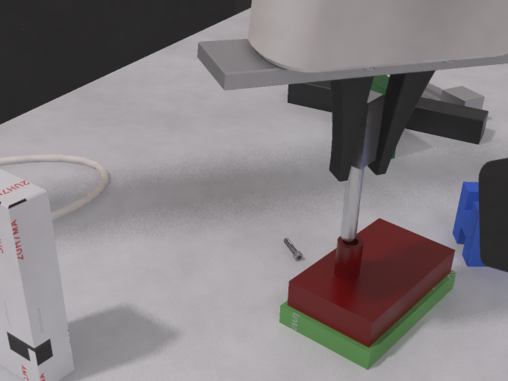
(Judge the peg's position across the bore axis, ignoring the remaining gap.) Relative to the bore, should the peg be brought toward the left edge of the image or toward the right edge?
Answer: It should be brought toward the right edge.
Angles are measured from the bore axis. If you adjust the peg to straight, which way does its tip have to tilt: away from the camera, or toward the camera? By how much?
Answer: Toward the camera, 3 degrees
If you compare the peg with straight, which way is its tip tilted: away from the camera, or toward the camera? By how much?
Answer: Away from the camera, 3 degrees
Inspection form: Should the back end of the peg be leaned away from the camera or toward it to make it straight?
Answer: The back end should be leaned 3° away from the camera.
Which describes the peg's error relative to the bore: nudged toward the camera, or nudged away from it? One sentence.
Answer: It's nudged toward the camera.
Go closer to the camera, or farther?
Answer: Farther.
